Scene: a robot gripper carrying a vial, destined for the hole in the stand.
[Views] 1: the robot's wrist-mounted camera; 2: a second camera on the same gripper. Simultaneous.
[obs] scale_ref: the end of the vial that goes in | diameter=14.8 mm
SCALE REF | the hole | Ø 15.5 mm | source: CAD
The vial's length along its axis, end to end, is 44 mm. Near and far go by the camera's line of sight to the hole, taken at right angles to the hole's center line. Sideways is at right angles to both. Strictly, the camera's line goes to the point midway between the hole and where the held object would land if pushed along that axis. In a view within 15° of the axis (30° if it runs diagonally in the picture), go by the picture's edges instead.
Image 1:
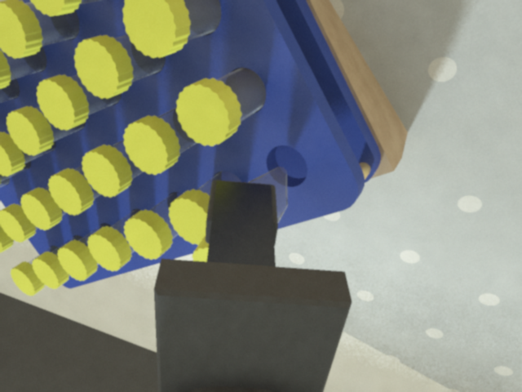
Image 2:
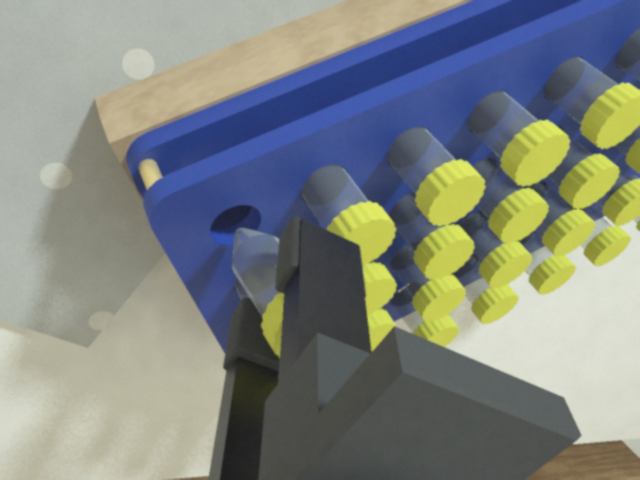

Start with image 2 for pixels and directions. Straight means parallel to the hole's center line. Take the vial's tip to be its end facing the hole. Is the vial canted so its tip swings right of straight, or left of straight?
Left
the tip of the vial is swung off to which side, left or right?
left
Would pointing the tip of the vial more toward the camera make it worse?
No
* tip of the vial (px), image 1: (281, 170)
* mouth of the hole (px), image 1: (286, 166)
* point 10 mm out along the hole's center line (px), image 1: (273, 179)
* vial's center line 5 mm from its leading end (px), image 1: (276, 180)
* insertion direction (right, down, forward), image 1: [0.48, -0.46, 0.74]
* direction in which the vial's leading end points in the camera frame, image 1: [0.41, -0.66, 0.63]
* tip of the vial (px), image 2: (240, 233)
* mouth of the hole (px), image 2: (236, 225)
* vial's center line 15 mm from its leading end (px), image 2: (261, 261)
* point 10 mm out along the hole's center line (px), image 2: (248, 249)
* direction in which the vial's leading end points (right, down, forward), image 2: [-0.45, -0.51, 0.73]
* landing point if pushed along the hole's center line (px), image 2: (236, 225)
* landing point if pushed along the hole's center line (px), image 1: (286, 166)
